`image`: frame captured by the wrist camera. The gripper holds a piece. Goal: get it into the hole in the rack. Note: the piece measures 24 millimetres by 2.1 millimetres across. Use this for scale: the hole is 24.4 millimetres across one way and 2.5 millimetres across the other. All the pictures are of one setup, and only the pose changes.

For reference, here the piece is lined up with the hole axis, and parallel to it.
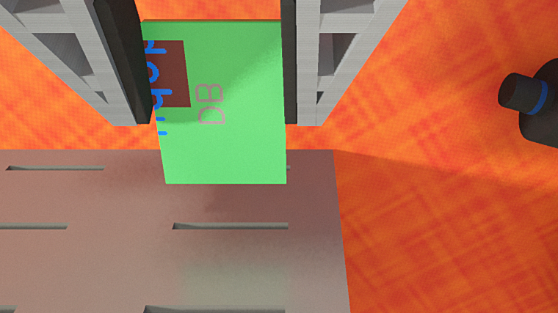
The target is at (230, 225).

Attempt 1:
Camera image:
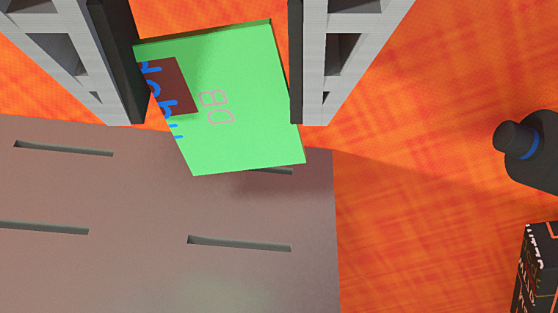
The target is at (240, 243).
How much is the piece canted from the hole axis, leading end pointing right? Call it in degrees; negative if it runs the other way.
19
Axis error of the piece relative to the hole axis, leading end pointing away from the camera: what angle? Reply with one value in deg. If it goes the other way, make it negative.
-1
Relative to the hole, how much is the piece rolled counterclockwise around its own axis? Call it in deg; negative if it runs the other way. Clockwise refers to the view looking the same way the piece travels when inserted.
-1
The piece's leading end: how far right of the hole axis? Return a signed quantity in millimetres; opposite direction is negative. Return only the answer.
0.2

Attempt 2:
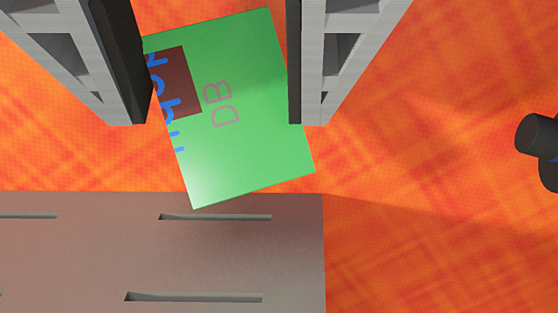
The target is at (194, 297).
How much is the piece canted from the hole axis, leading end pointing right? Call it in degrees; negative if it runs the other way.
12
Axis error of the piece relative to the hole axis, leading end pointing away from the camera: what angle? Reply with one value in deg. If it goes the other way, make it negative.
-27
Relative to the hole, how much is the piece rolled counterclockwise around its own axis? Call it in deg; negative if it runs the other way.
18
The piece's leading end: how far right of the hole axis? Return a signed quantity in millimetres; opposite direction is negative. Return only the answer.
12.9

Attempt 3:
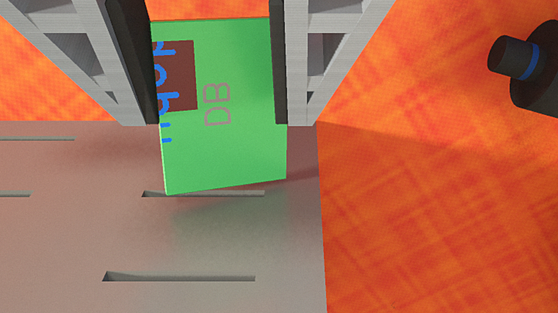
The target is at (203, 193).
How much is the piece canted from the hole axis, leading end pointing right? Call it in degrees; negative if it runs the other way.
-3
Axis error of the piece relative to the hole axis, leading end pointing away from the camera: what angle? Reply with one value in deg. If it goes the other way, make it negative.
-5
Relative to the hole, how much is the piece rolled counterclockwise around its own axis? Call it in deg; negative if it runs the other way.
21
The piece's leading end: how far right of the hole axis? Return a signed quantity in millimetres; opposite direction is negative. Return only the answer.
4.9

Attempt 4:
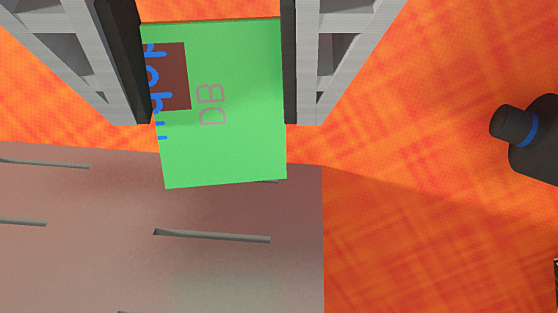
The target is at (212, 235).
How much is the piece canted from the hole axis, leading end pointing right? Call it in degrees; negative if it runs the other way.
4
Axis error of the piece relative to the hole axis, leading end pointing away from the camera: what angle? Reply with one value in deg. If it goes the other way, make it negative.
0
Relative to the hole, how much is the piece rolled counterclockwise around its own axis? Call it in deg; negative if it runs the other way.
11
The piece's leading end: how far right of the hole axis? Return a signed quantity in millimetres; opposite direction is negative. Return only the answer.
3.1

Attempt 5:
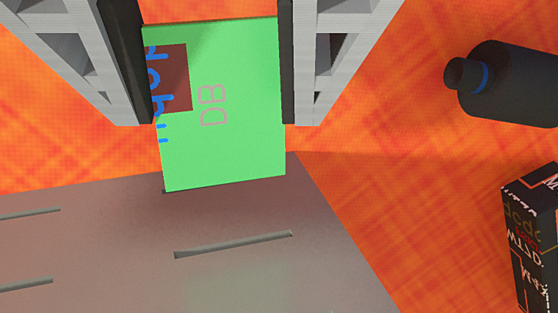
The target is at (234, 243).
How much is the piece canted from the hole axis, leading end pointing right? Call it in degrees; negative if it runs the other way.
-1
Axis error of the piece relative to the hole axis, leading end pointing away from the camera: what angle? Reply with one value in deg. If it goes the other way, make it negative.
1
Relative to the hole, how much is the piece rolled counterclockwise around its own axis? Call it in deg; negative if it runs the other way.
-1
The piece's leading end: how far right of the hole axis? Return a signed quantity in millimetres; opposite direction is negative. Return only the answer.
-0.6

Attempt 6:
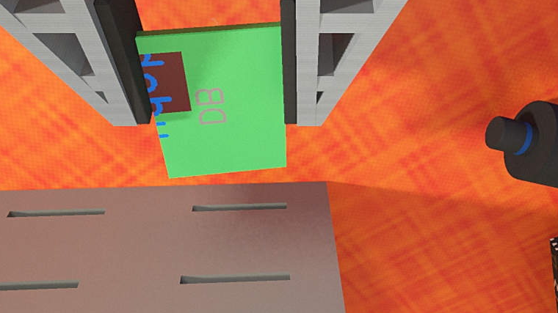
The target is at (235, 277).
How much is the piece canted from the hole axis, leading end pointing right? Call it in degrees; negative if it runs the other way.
1
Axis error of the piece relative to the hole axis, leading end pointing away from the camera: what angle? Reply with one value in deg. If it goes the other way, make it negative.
8
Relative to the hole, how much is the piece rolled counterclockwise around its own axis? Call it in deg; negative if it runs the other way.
6
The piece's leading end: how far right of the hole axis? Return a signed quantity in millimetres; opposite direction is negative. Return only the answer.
0.8

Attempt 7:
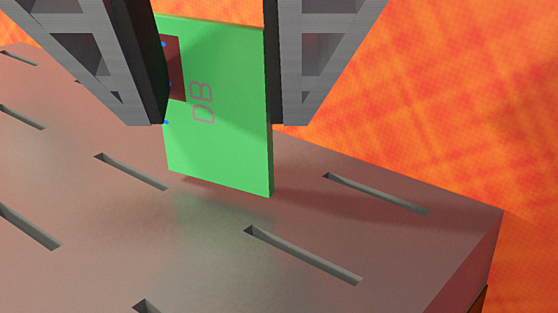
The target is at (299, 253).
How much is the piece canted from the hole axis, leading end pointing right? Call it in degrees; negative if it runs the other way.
0
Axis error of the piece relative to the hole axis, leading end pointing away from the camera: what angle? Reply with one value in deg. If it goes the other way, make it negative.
0
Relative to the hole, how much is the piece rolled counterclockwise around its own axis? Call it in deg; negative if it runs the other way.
11
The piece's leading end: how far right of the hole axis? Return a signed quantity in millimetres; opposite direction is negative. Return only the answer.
-14.0
